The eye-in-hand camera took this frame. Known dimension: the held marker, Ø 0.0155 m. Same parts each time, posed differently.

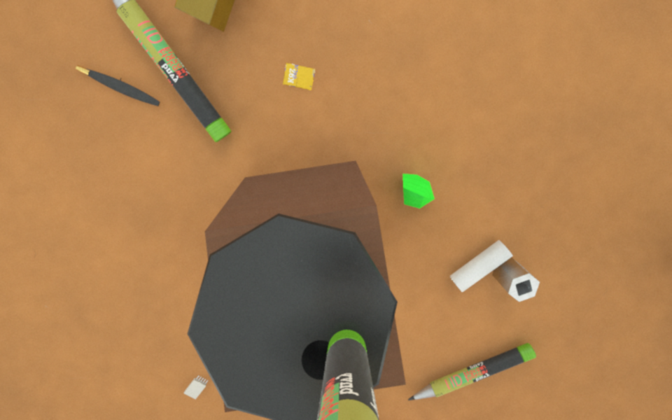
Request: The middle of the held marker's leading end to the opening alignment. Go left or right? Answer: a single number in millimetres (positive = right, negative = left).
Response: -11
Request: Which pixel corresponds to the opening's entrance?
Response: (320, 359)

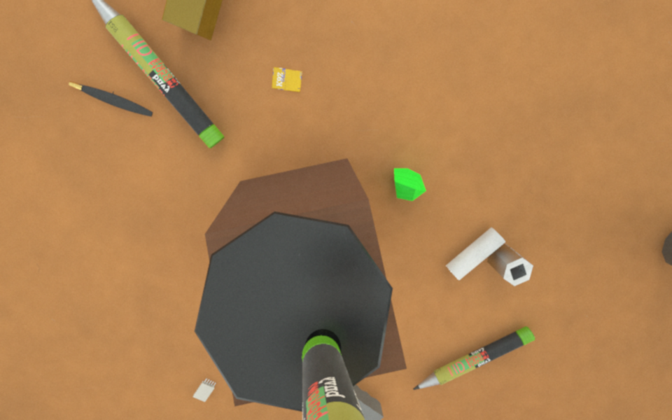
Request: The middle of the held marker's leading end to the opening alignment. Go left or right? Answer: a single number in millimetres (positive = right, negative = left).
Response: 0
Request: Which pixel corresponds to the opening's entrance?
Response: (322, 347)

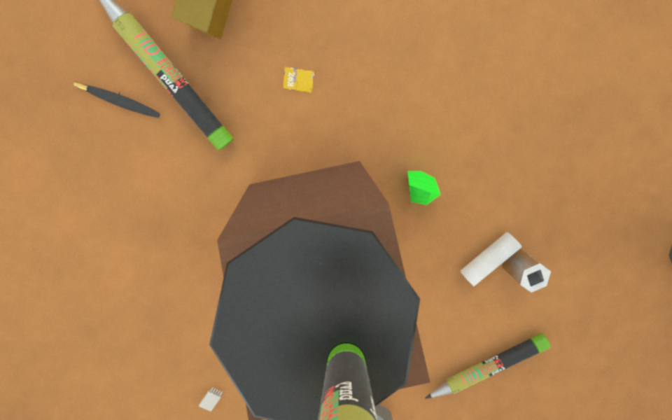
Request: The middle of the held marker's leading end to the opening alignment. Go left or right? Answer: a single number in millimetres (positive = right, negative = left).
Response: 0
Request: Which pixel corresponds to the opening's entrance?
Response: (346, 362)

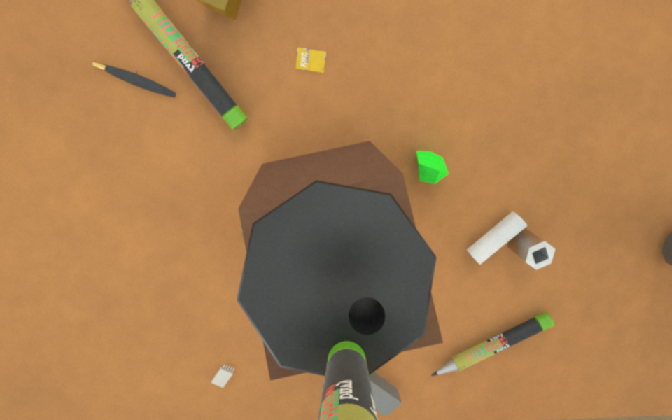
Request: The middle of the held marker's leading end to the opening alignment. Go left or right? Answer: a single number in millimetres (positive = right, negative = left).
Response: +9
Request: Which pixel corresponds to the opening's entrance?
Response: (366, 316)

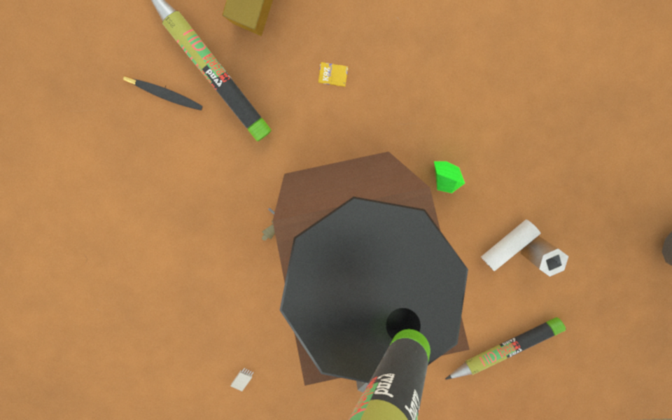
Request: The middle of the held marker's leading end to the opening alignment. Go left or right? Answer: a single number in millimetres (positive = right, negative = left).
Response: 0
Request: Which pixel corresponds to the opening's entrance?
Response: (403, 325)

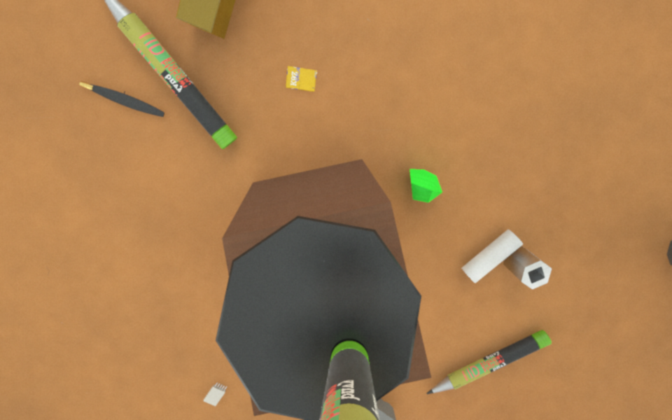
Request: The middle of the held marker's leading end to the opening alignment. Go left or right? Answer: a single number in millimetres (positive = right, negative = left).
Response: 0
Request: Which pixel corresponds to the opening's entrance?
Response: (349, 357)

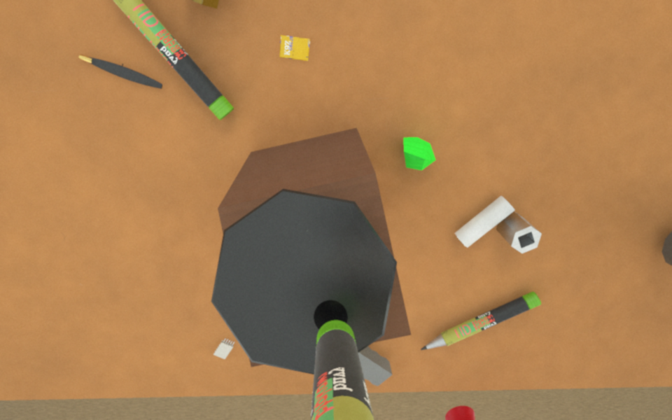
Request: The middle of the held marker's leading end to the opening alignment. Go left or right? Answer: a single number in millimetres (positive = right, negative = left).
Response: -4
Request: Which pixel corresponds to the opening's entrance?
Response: (330, 317)

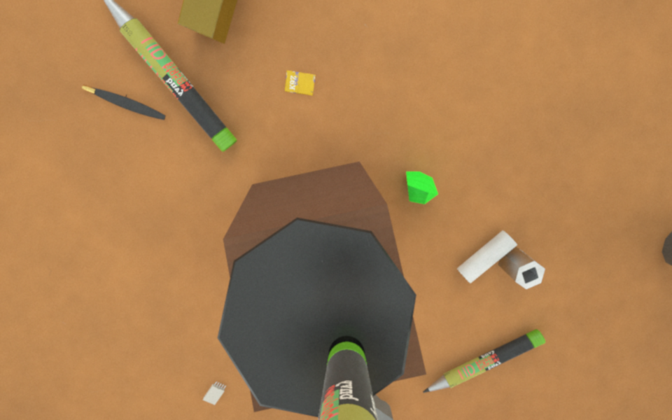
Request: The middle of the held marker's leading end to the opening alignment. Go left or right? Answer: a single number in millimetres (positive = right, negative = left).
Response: 0
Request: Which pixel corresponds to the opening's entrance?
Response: (346, 354)
